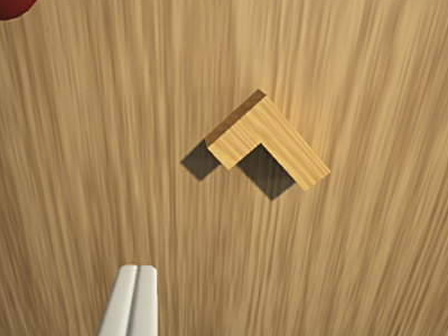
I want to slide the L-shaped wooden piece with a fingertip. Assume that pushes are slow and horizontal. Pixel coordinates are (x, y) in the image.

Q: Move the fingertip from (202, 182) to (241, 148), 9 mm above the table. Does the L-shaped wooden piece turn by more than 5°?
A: Yes.
